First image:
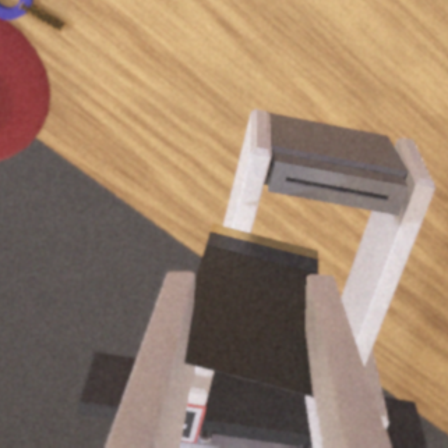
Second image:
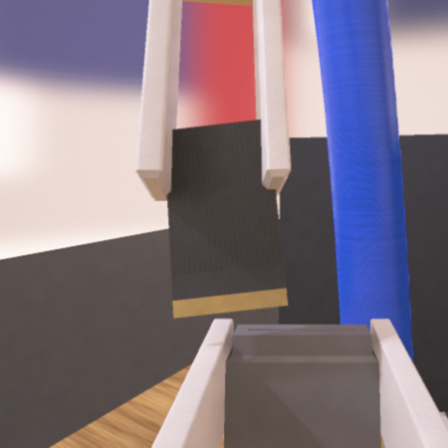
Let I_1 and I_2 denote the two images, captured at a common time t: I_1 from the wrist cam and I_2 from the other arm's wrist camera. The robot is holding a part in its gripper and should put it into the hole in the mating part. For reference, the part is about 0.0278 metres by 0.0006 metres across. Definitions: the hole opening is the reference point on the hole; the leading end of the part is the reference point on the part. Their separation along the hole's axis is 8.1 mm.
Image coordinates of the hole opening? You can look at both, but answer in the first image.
[338, 189]

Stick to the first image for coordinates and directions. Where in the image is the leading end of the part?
[264, 237]

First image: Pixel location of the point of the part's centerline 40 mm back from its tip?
[250, 351]

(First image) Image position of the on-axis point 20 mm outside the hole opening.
[351, 233]

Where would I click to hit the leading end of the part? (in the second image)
[230, 311]

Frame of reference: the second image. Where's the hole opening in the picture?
[302, 329]

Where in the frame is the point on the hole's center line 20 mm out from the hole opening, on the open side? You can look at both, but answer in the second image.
[302, 254]

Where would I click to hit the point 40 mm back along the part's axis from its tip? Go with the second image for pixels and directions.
[217, 150]

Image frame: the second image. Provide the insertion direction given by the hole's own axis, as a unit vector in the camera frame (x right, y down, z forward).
[0.00, 0.99, -0.12]

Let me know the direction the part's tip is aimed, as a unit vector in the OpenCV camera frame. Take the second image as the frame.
[0.11, 0.98, -0.17]

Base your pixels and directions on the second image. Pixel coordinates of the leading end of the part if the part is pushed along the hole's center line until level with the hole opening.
[230, 346]

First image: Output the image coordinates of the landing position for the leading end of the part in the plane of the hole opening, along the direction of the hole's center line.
[263, 219]

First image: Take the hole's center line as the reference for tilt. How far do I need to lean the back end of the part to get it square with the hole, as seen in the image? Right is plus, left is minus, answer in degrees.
4.9°

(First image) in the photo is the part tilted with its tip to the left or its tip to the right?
right

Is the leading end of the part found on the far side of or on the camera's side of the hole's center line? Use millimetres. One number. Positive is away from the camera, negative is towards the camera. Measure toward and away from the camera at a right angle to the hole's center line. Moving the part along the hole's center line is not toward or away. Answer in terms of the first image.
5

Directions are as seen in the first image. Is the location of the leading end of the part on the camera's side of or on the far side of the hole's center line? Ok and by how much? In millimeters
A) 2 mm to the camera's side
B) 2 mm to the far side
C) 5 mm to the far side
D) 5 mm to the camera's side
C

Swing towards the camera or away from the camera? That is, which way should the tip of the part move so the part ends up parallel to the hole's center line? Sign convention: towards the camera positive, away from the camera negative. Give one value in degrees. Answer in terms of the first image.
4.9

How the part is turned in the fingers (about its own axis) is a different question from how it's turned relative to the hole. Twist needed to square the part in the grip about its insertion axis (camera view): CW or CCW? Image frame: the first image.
CCW

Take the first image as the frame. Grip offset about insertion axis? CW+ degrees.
+11.8°
